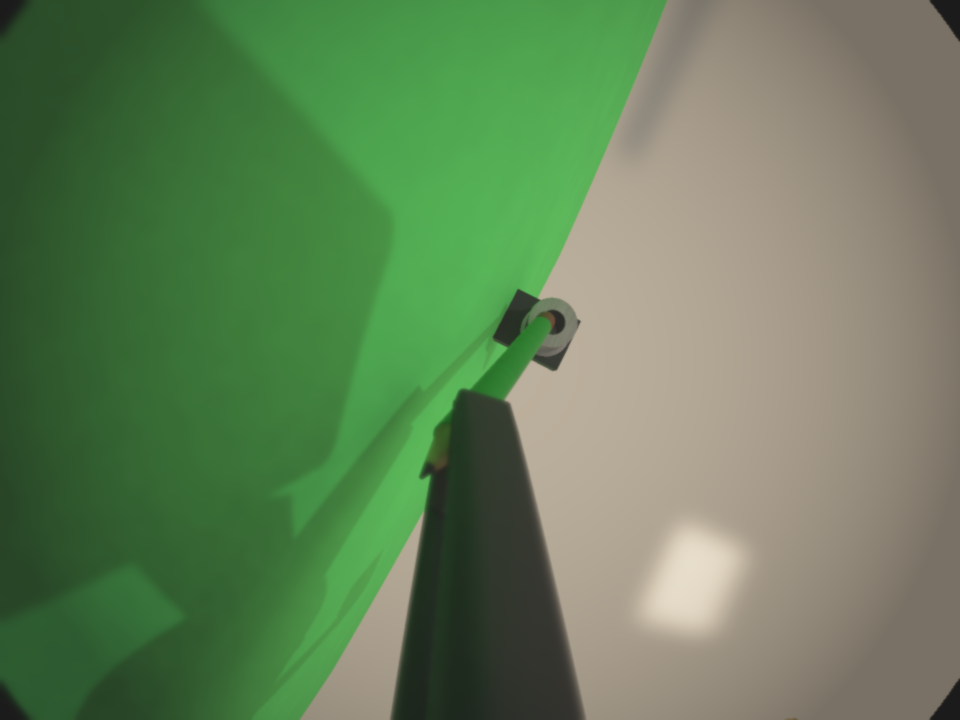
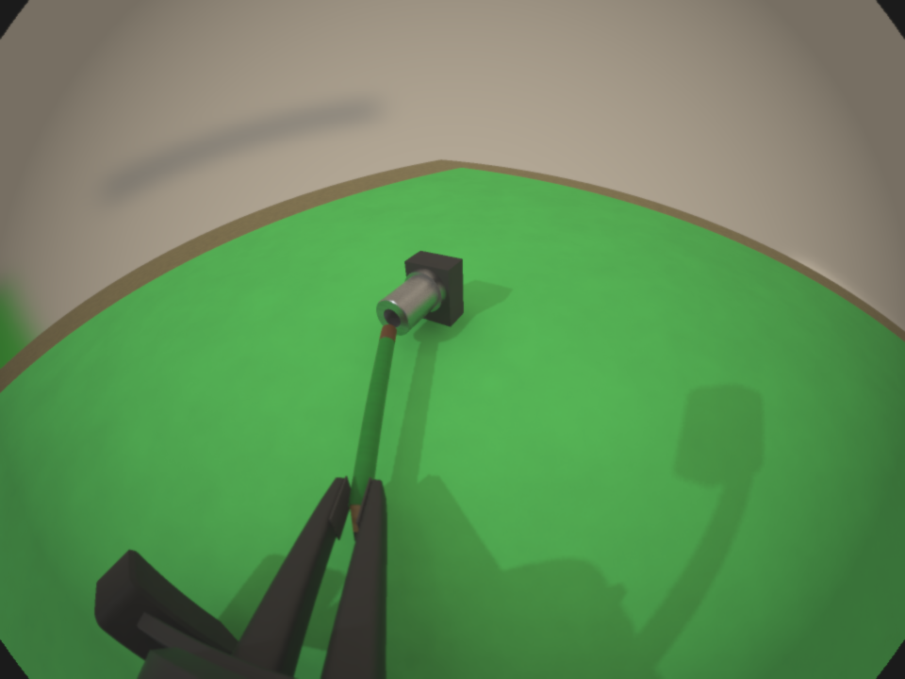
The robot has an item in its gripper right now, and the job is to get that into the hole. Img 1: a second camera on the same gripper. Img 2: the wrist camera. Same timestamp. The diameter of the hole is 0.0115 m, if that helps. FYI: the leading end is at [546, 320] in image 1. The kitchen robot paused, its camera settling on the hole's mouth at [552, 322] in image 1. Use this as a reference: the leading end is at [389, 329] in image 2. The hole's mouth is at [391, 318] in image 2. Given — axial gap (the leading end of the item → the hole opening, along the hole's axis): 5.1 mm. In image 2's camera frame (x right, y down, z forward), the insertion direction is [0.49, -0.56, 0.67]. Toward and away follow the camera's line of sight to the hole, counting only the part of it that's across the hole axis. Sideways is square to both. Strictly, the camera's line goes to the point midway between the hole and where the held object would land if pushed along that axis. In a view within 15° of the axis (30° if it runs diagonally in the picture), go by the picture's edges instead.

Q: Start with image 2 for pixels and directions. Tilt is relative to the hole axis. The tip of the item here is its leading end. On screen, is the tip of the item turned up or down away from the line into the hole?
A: up

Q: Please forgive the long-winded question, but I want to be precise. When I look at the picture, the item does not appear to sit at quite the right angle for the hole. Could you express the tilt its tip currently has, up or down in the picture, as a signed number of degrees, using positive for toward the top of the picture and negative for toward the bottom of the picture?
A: +24°

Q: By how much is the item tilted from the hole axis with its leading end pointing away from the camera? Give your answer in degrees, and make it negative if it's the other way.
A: 18
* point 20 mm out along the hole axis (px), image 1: [559, 313]
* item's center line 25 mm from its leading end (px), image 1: [533, 336]
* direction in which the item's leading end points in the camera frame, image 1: [0.36, -0.35, 0.87]
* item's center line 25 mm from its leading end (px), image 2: [382, 363]
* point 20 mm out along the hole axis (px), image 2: [368, 339]
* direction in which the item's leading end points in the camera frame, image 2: [0.00, -0.68, 0.73]
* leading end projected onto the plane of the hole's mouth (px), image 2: [395, 324]
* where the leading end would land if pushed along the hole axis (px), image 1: [544, 322]

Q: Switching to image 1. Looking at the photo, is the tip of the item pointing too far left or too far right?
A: It's pointing too far right.

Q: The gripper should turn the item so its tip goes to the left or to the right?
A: So the tip goes to the left.

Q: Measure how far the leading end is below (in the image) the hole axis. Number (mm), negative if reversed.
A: -0.1
